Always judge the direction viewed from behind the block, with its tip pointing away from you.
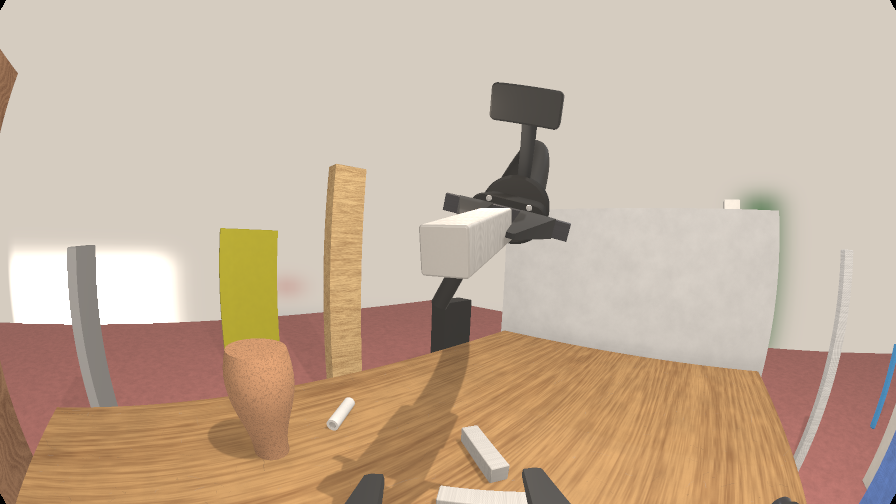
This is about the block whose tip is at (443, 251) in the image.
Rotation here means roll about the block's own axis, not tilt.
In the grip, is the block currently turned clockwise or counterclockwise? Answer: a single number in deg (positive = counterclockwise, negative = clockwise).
-13.6
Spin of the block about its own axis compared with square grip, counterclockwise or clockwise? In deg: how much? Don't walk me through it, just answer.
13.6 degrees clockwise
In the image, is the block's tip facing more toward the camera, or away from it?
toward
